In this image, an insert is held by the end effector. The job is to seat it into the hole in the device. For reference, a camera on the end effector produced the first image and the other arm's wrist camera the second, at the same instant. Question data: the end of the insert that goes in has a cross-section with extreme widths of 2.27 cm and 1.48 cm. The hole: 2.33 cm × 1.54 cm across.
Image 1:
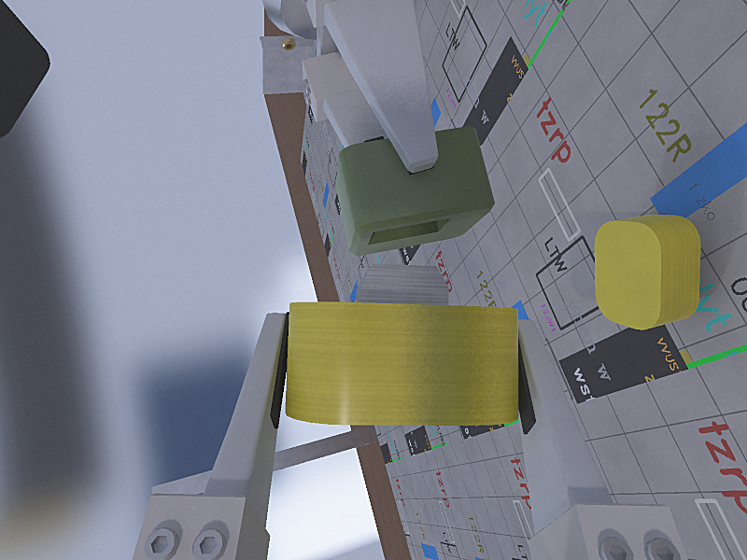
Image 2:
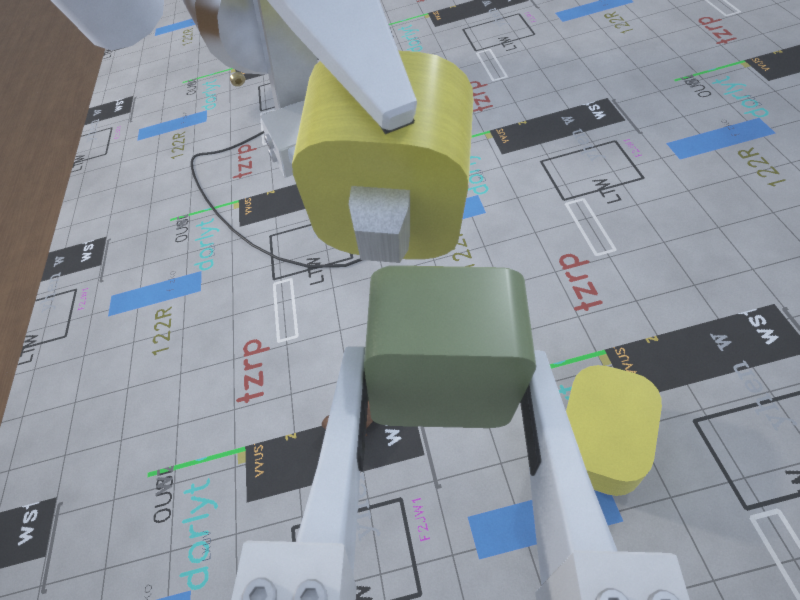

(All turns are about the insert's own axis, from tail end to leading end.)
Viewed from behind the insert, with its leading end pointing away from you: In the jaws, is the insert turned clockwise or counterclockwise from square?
Clockwise
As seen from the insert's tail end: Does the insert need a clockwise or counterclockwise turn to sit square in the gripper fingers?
Counterclockwise
